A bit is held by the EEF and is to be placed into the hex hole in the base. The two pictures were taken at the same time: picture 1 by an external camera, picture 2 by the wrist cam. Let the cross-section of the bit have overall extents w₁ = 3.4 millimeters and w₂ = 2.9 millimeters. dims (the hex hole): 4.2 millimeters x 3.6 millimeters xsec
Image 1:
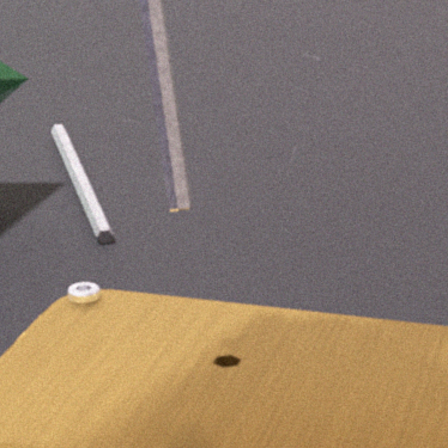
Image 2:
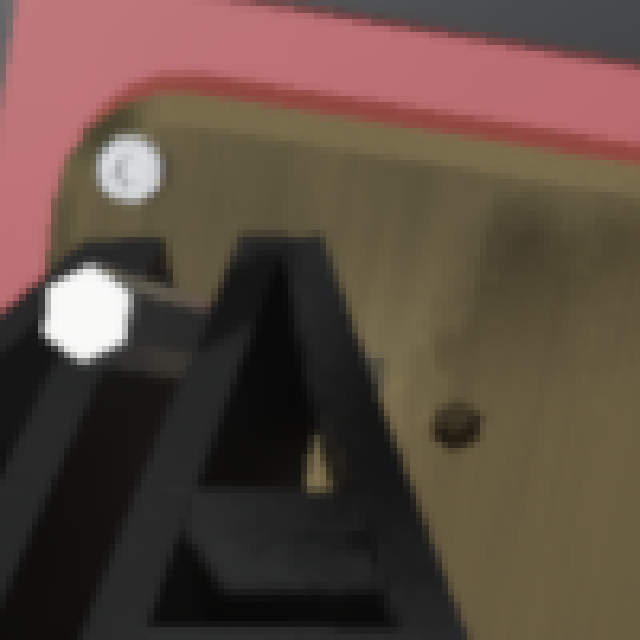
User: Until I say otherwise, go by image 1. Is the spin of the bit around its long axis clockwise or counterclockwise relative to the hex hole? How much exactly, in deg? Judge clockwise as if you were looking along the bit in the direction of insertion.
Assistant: counterclockwise, 6°
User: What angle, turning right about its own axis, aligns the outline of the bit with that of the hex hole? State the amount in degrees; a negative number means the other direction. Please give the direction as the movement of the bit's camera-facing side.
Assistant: -6
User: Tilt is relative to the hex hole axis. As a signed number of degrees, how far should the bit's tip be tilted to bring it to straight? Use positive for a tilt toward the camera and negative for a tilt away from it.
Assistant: -20°
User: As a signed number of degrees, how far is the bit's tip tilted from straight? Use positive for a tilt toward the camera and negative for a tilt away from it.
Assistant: +20°
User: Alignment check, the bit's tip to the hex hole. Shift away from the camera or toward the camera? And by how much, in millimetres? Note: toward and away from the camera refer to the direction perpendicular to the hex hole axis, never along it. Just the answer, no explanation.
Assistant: toward, 11 mm
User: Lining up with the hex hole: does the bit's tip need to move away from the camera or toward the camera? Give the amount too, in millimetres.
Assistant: toward, 11 mm
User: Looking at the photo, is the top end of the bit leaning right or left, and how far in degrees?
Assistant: Left, 7°
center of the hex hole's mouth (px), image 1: [226, 361]
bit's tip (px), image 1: [181, 210]
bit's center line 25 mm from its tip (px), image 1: [155, 28]
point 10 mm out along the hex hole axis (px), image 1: [226, 295]
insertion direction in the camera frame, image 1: [-0.05, 0.89, 0.44]
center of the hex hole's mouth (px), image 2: [456, 425]
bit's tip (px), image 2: [365, 374]
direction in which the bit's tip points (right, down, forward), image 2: [-0.05, 0.00, 1.00]
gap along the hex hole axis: 18 mm
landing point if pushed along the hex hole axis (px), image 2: [359, 300]
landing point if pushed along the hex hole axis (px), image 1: [184, 329]
